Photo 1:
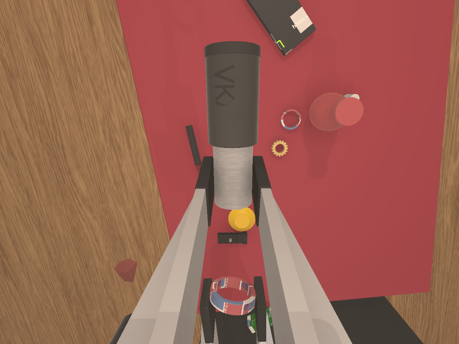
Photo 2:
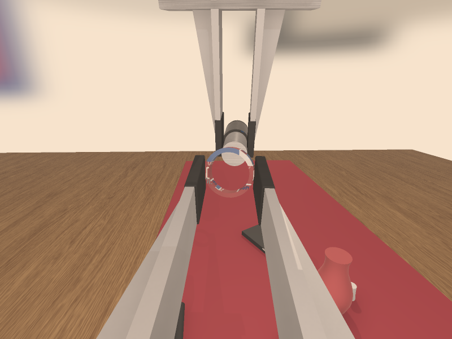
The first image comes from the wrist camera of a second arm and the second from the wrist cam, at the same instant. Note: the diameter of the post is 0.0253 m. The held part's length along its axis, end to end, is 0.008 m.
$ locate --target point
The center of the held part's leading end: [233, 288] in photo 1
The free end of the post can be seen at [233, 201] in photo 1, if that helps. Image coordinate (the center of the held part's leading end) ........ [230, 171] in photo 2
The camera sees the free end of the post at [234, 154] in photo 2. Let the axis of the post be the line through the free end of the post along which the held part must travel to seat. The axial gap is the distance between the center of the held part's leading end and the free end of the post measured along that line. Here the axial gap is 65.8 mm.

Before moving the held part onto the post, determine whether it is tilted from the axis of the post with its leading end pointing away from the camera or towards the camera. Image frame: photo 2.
away

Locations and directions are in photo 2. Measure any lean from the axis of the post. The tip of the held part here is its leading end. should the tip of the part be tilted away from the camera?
no

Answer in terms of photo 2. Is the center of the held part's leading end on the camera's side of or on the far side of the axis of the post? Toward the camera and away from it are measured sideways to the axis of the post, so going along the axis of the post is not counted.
camera's side
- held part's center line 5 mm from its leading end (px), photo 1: [232, 295]
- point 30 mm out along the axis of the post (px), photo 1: [233, 238]
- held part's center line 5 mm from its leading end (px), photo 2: [229, 172]
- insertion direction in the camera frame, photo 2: [0.07, -0.39, 0.92]
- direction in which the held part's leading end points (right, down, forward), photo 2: [0.22, -0.16, 0.96]
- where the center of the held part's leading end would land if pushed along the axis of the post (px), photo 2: [234, 143]
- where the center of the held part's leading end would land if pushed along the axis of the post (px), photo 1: [233, 208]

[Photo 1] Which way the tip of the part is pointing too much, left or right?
It points too much to the right.

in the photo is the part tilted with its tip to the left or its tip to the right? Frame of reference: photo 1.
right
